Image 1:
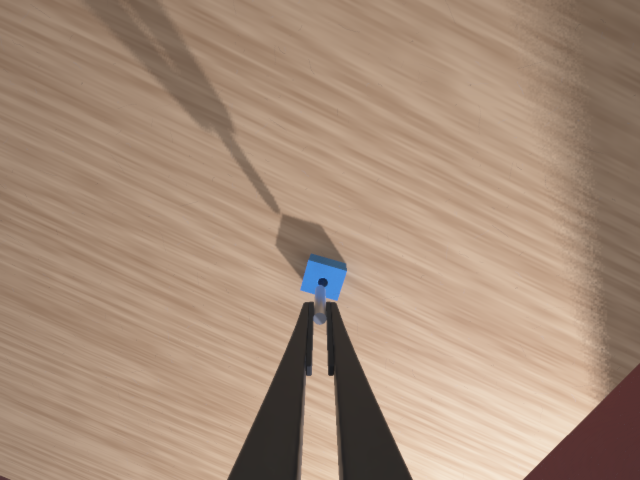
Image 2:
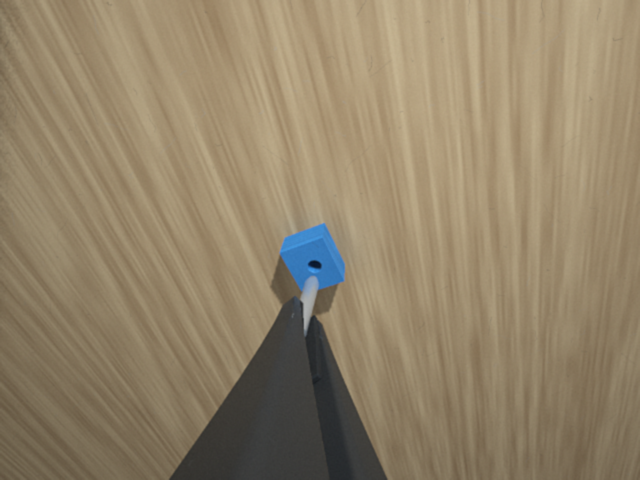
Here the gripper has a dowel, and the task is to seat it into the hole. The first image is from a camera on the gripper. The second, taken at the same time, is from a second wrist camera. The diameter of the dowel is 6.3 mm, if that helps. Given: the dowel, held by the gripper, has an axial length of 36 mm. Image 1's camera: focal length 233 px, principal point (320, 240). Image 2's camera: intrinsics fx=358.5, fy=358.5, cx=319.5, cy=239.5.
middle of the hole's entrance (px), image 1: (322, 282)
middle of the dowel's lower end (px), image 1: (320, 287)
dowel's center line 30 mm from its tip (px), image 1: (319, 312)
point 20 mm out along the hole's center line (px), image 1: (320, 296)
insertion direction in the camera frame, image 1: [0.08, -0.23, 0.97]
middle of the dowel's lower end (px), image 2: (313, 279)
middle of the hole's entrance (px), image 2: (314, 266)
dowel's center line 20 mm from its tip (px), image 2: (305, 306)
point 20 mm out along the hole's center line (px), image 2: (310, 292)
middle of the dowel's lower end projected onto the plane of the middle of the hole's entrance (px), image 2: (315, 268)
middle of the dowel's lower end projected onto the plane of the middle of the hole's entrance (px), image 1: (321, 281)

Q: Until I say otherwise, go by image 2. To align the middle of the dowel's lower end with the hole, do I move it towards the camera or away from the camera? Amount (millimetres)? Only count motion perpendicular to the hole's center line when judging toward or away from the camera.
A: towards, 1.0 mm

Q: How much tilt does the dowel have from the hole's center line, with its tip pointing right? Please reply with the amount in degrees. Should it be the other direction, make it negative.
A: 4

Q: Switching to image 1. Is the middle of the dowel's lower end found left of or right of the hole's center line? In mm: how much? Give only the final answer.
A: left, 0.9 mm

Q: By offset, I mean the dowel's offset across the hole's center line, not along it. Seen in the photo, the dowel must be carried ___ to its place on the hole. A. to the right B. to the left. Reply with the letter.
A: A
